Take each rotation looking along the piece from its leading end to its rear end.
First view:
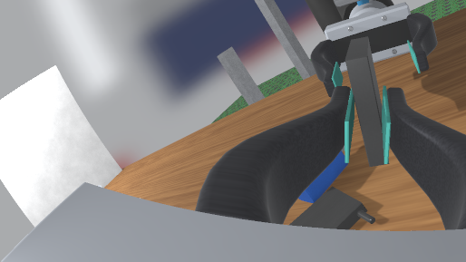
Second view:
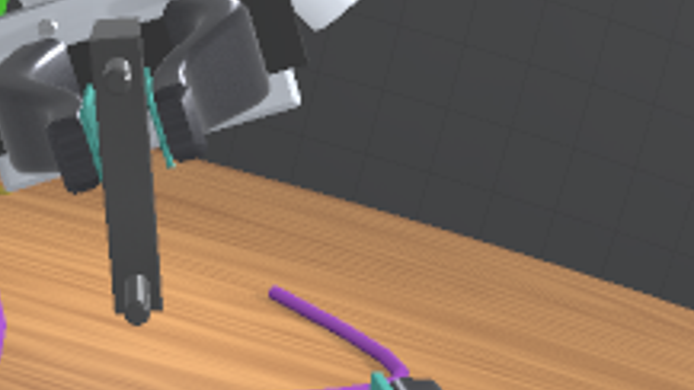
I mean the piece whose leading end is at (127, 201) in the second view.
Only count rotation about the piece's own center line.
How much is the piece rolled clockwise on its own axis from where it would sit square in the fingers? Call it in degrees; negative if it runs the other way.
13
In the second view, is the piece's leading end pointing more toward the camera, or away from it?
toward
